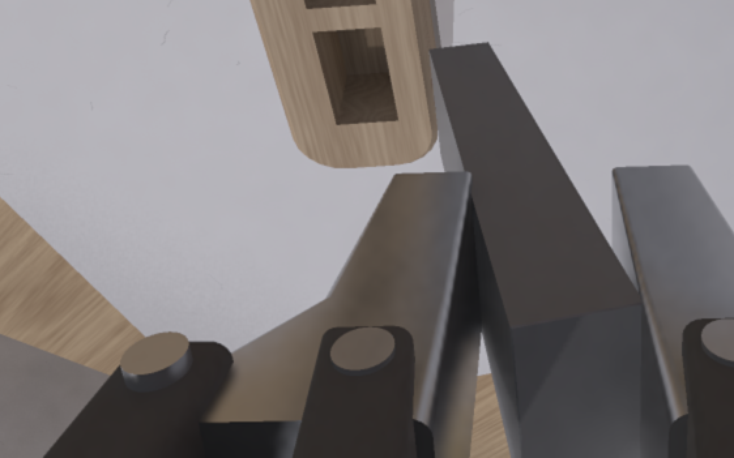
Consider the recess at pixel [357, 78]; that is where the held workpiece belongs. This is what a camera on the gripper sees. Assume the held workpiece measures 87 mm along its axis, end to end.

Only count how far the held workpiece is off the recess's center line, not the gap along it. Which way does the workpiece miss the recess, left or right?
right
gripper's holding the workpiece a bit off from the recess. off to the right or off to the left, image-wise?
to the right
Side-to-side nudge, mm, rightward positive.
-21 mm
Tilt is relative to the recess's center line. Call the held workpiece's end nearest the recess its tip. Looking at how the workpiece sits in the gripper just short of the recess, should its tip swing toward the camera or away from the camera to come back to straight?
Its tip should swing 21° toward the camera.
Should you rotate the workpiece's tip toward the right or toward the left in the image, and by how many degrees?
Toward the right, 5°
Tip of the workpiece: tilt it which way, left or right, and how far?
5° to the right
